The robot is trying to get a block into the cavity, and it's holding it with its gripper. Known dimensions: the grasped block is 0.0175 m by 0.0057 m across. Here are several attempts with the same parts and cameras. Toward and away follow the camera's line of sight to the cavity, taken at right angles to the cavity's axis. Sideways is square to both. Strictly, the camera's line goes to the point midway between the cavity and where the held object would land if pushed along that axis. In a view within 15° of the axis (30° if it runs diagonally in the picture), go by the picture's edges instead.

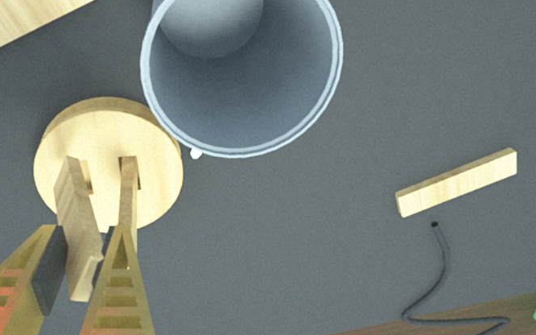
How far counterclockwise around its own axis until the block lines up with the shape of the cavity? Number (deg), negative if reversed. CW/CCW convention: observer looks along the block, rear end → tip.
+30

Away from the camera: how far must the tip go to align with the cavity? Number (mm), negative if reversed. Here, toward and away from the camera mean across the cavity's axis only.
+13

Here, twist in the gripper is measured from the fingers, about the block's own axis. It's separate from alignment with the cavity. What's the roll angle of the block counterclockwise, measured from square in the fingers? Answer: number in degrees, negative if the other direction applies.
-28

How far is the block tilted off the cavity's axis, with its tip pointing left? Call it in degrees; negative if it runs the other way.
+12
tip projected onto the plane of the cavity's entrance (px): [70, 152]
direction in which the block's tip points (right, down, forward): [-0.38, -0.44, 0.81]

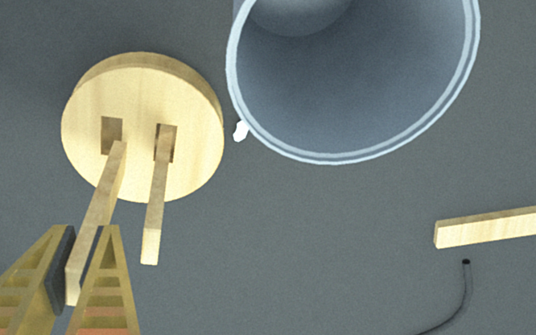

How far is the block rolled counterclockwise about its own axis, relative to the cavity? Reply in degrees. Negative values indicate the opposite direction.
-1

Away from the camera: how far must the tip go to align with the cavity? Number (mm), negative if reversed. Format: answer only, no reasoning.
-6

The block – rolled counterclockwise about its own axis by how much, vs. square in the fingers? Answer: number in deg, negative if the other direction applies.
-11

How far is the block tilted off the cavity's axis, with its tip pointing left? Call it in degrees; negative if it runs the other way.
-2
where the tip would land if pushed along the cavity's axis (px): [121, 150]
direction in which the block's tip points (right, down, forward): [0.00, -0.57, 0.82]

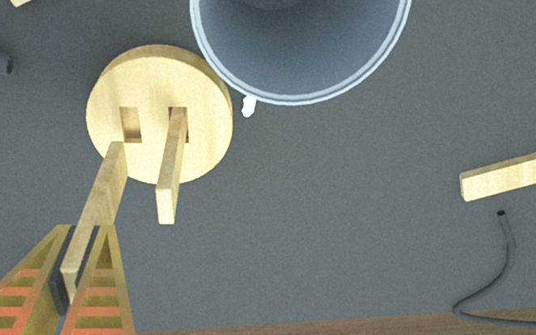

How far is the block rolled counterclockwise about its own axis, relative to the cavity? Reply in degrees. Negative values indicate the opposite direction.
0

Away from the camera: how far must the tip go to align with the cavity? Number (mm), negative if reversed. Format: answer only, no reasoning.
0

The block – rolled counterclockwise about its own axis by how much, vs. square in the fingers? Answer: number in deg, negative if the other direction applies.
0

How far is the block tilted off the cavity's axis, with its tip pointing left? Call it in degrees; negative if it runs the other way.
0
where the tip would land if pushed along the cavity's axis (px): [130, 125]
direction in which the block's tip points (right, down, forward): [0.00, -0.57, 0.82]

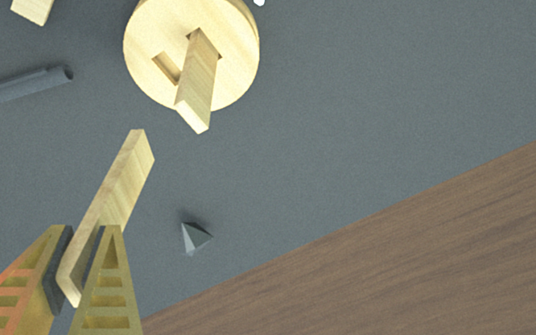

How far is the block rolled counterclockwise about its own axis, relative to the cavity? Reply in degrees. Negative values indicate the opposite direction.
-25

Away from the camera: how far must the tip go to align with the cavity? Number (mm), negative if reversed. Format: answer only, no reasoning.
+1

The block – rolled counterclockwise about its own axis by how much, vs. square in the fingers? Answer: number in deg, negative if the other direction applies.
+10

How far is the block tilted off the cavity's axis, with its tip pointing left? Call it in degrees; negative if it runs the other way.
-6
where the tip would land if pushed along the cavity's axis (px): [166, 66]
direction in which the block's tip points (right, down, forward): [0.18, -0.67, 0.72]

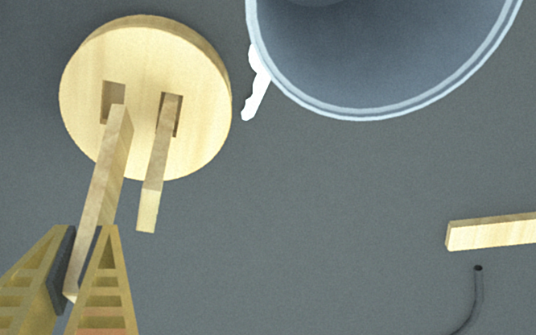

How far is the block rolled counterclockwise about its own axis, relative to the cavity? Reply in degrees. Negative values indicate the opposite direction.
+12

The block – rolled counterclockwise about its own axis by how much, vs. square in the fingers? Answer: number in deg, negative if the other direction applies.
+1
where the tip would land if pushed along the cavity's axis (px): [127, 108]
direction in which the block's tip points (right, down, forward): [0.09, -0.86, 0.50]

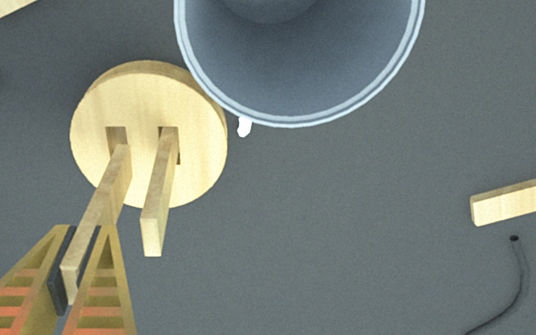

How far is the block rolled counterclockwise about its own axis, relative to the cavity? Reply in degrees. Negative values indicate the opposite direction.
-2

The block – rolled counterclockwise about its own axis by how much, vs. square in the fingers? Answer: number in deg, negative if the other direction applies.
-2

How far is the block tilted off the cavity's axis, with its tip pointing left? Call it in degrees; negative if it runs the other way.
-2
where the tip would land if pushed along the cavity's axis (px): [129, 149]
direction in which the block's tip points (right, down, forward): [0.04, -0.54, 0.84]

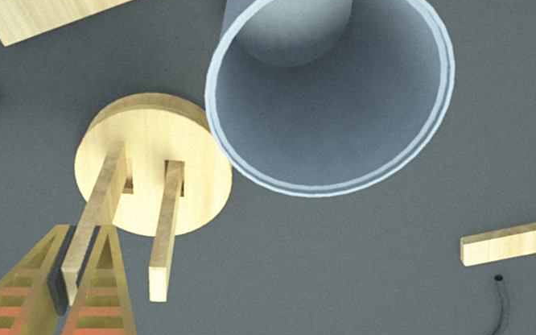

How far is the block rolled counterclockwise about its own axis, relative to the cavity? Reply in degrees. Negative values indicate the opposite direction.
+2

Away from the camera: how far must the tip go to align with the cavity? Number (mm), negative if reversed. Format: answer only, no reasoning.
+10

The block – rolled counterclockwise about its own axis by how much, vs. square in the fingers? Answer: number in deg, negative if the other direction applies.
-2

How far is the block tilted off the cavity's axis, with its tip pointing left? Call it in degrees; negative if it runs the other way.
0
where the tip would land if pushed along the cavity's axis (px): [120, 156]
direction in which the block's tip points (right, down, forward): [0.00, -0.57, 0.82]

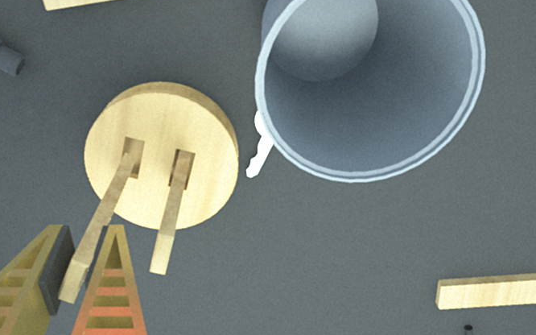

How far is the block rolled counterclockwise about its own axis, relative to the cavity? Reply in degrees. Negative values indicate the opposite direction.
-11

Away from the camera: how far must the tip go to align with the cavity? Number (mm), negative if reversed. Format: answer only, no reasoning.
-2

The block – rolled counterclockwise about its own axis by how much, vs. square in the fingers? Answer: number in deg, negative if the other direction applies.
-25

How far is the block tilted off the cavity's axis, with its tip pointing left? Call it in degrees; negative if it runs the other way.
0
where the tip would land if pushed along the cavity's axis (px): [128, 161]
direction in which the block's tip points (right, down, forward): [0.02, -0.46, 0.89]
